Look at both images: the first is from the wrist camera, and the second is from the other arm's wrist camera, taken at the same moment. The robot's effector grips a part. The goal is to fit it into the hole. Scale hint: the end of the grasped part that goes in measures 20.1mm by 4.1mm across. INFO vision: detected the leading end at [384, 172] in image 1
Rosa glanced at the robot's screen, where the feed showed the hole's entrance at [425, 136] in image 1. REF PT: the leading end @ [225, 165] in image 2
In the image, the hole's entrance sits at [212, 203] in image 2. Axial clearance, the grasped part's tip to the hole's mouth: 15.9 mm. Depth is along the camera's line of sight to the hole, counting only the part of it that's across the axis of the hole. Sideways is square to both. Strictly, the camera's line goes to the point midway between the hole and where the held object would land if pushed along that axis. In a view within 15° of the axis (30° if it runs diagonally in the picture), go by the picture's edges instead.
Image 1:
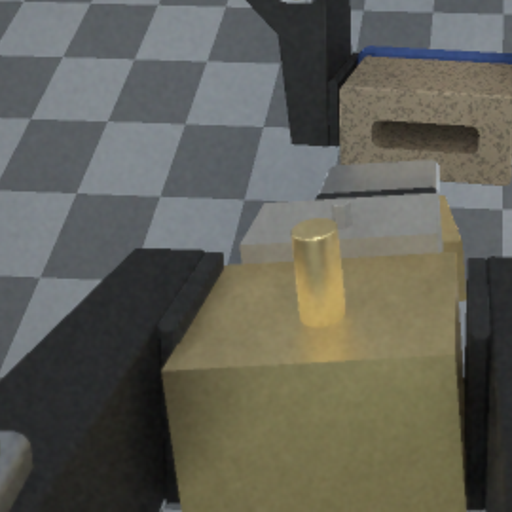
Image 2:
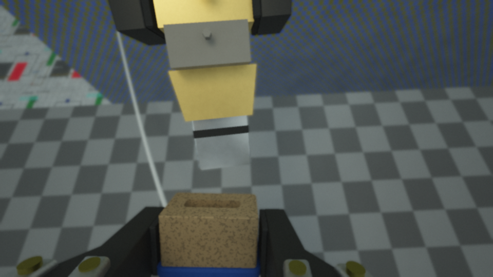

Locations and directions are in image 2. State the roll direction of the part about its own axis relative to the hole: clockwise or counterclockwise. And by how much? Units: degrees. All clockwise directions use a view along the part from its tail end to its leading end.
Counterclockwise, 5°

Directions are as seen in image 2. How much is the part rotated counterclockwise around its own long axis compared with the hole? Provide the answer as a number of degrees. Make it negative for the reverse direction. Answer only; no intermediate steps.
5

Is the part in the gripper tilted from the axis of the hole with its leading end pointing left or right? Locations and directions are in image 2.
Right

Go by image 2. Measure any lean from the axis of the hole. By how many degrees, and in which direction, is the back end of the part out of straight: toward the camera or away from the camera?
3°, toward the camera

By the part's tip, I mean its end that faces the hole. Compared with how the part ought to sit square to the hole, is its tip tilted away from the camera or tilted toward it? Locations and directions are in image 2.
Away from the camera

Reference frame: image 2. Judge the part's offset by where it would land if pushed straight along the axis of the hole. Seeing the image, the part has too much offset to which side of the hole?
The right

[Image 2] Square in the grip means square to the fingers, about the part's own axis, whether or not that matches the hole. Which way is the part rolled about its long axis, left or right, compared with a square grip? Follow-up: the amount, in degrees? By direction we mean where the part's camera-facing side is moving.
Right, 5°

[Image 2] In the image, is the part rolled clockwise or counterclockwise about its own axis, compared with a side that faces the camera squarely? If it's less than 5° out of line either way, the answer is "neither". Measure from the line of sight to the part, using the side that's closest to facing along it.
neither

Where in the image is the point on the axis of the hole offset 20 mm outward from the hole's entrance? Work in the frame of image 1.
[407, 183]

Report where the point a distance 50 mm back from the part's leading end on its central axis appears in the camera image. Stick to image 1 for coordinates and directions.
[342, 343]

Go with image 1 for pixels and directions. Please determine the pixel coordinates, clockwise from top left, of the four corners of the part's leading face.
[331, 165], [435, 159], [437, 179], [333, 185]

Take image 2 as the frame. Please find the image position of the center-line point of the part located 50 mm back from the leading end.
[208, 23]

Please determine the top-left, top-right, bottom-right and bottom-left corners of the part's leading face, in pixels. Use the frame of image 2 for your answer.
[201, 166], [249, 160], [250, 164], [200, 170]

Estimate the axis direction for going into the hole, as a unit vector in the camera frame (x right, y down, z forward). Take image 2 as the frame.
[-0.02, 0.99, 0.17]

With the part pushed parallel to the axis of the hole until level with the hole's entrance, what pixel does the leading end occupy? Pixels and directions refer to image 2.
[225, 203]

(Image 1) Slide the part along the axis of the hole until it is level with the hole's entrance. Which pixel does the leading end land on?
[400, 136]

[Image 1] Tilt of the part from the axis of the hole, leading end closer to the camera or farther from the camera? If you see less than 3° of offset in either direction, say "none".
Farther

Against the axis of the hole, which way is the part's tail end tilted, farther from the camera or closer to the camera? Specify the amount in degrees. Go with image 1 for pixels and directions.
Closer, 6°
